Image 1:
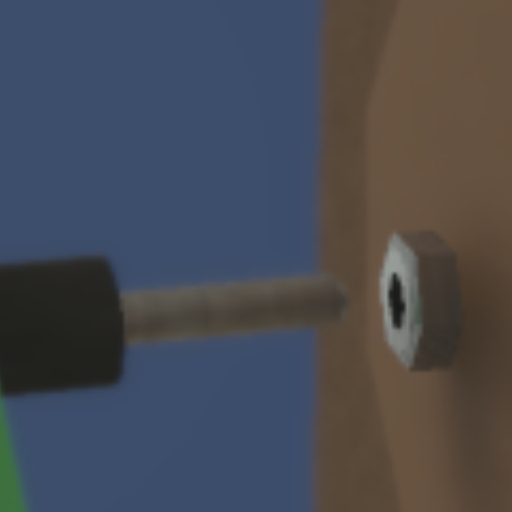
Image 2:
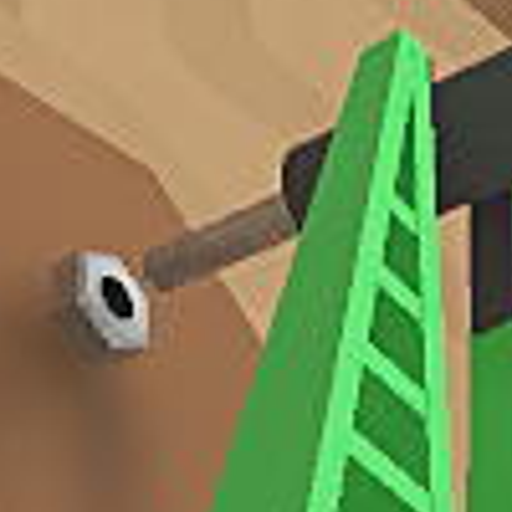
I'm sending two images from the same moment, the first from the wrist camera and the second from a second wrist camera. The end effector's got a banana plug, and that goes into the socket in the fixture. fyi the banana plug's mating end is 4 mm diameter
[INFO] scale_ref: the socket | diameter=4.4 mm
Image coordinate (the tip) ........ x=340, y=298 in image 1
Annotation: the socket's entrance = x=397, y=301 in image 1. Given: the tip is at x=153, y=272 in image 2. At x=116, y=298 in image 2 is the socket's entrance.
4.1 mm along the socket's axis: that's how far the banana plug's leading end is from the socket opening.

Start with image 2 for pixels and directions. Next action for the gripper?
Swing the banana plug's rear end 5° toward the top of the picture and 6° further from the camera, pivoting on its tip. Shift the banana plug 1 mm nearer to the camera. Then slide it straight in.
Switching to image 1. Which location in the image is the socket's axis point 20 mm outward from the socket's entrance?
x=131, y=312
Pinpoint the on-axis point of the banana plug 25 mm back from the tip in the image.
x=15, y=329
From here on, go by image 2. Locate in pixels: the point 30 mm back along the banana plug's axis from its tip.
x=439, y=148
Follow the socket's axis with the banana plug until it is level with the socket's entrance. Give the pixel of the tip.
x=117, y=293
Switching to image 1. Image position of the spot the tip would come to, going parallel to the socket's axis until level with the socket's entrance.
x=394, y=296
